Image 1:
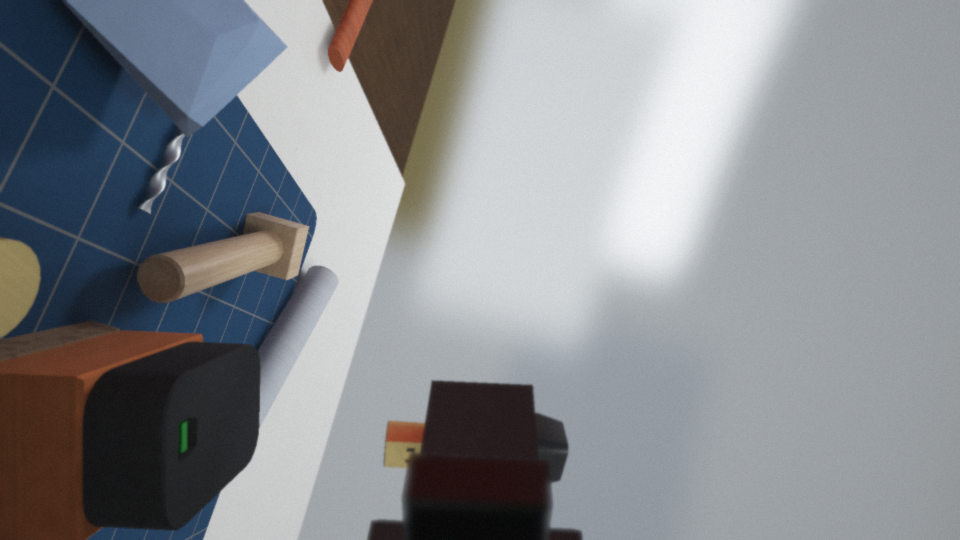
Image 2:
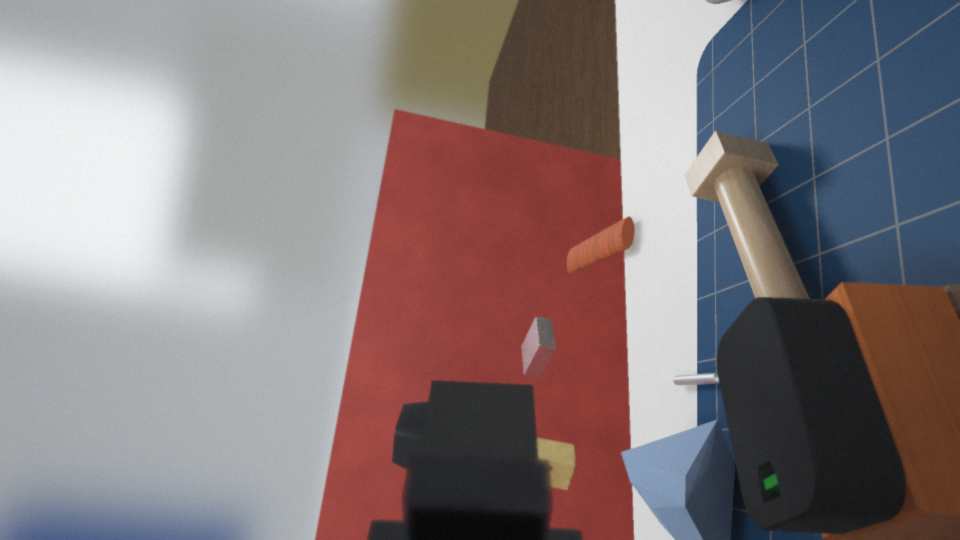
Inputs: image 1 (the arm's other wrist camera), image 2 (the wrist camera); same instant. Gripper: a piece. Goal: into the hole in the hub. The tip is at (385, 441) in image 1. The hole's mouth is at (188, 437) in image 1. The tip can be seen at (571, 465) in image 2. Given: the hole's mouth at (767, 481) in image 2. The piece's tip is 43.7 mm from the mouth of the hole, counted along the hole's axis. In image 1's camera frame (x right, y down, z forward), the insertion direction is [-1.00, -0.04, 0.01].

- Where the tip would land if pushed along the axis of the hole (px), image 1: (191, 432)

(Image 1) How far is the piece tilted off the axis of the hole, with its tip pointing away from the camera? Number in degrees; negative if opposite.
-8
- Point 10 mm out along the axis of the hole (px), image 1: (232, 439)
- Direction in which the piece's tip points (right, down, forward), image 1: [-0.99, -0.09, -0.11]
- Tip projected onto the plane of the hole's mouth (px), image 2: (764, 474)
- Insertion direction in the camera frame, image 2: [1.00, 0.04, -0.01]

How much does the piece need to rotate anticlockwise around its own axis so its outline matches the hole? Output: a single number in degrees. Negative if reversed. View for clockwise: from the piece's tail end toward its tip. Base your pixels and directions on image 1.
-26
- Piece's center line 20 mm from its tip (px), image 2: (485, 449)

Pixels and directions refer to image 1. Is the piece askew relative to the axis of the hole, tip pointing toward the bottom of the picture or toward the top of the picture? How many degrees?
0°

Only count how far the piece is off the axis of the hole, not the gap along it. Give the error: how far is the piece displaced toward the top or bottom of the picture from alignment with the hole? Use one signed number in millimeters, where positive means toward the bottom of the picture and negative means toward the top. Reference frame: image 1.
-1 mm

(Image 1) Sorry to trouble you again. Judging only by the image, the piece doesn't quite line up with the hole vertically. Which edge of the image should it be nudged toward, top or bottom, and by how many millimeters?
Bottom, 1 mm
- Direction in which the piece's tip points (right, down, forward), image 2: [0.98, 0.17, -0.04]

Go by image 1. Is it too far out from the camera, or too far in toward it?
Too far out from the camera, 1 mm.

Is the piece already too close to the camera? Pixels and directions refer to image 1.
No
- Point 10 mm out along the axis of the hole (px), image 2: (722, 479)

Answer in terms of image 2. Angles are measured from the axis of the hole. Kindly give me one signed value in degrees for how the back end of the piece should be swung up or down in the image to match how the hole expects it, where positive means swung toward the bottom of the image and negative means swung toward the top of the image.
+8°

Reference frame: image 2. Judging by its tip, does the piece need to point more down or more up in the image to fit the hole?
up

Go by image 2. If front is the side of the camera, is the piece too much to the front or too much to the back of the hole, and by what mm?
Too much to the back, 1 mm.

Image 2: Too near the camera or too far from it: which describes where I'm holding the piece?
Too far from it.
